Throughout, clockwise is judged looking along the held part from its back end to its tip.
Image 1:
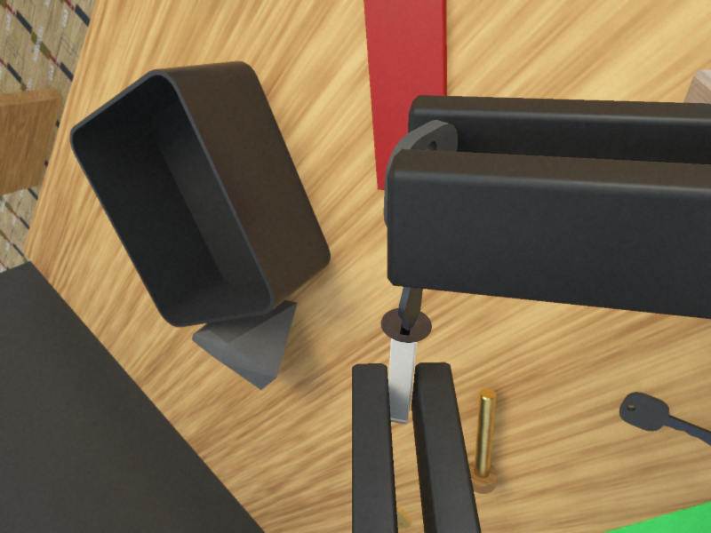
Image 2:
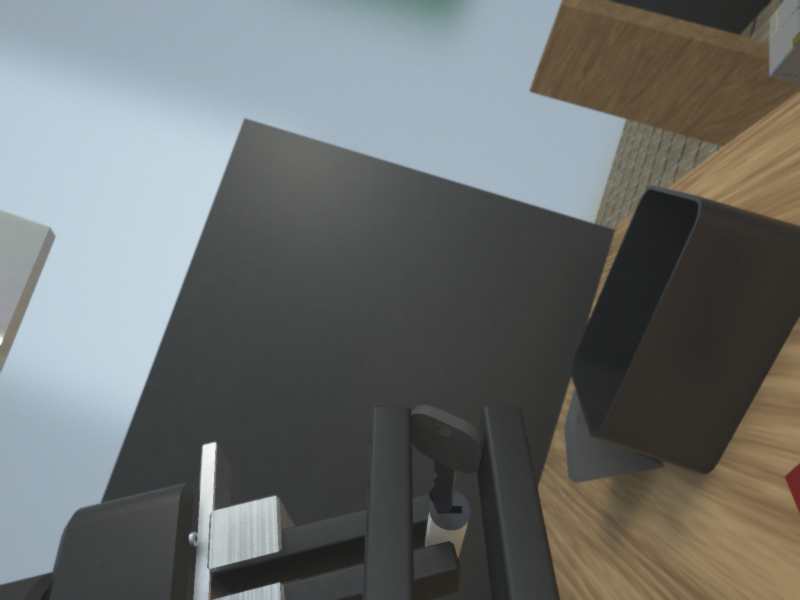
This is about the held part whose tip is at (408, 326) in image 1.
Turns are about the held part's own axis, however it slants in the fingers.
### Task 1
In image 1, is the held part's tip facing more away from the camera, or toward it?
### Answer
away
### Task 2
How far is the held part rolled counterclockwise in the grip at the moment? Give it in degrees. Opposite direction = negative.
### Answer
-29
